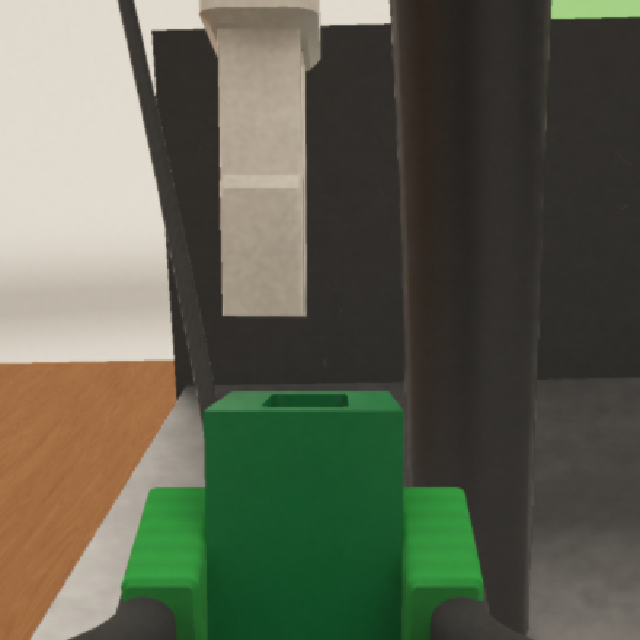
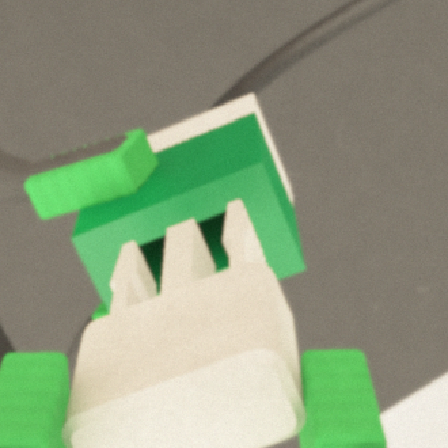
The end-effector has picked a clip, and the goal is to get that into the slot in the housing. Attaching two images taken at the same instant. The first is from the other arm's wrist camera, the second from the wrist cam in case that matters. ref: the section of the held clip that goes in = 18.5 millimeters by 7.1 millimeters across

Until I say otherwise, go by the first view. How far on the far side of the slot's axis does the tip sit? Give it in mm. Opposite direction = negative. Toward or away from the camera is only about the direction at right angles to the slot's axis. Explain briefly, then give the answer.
The first view: tip at (267, 315), slot at (307, 400)
The second view: tip at (191, 246), slot at (189, 254)
Let g be the gap along the axis, d the offset away from the first view's camera, and s the offset to the right in the first view
s ≈ -3.7 mm
In the first view it looks 8.0 mm out along the axis: 1.0 g + 0.06 d = 8.0
In the second view it looks 0.2 mm across the axis (right is positive): 0.89 d + 0.46 s = 0.2
Solving: g = 7.9 mm, d = 2.1 mm
Answer: +2.1
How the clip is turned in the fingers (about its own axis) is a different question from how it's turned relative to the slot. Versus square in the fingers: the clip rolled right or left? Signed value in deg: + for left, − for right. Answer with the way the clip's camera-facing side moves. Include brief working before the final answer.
Across its tip, its midline runs from (230, 316) to (305, 315)
Square in the fingers, that would run from (234, 316) to (301, 315)
So it's rolled about 22° right
Answer: -22
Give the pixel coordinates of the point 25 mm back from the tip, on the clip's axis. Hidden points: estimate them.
(264, 40)
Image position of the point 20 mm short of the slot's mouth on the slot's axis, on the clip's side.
(306, 182)
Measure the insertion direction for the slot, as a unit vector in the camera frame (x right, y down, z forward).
[0.00, 0.99, 0.17]
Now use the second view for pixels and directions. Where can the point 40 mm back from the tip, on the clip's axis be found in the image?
(184, 396)
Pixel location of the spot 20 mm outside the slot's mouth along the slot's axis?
(187, 315)
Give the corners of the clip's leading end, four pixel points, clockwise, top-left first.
(121, 245), (240, 198), (260, 246), (144, 291)
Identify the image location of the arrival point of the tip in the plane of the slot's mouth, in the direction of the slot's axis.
(192, 224)
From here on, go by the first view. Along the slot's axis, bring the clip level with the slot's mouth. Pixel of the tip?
(268, 398)
